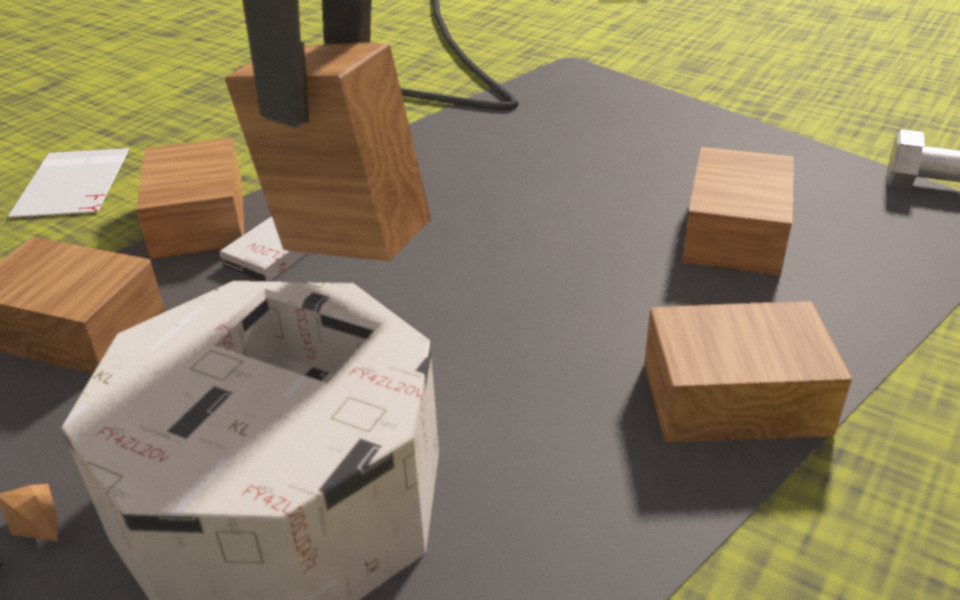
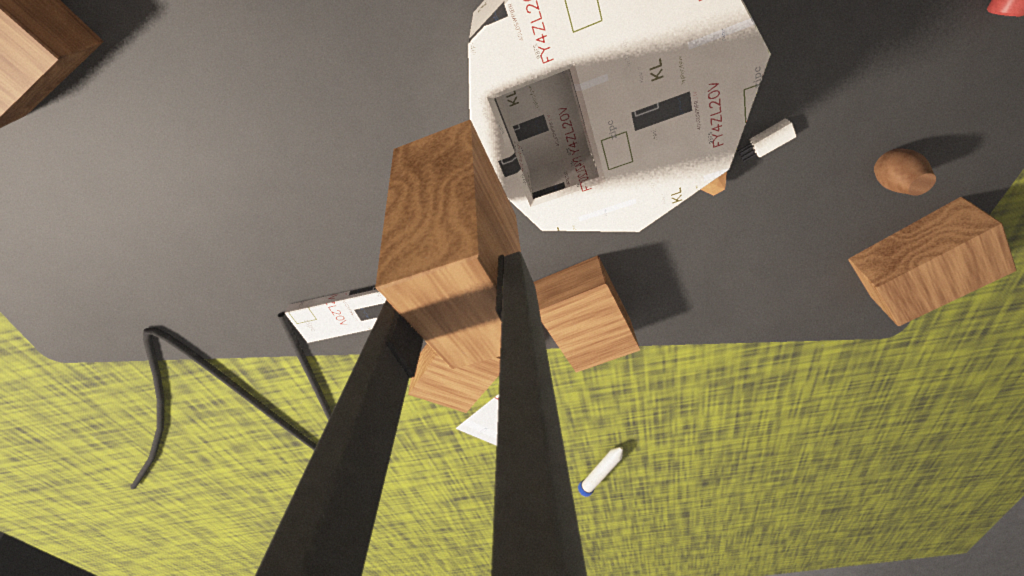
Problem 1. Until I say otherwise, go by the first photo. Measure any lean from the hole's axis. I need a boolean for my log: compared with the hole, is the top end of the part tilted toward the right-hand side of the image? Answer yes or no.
no

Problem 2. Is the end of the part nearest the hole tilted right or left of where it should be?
right

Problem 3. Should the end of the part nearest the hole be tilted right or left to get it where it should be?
left

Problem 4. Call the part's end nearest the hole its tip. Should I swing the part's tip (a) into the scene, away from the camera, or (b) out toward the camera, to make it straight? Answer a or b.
a

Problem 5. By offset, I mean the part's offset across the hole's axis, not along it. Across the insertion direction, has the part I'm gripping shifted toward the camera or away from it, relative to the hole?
It has shifted away from the camera.

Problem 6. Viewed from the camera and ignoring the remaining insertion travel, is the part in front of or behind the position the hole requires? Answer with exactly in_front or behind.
behind

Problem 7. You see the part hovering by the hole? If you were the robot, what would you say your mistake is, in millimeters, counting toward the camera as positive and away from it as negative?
-23.6 mm

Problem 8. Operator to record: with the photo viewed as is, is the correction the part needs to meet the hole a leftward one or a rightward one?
Leftward
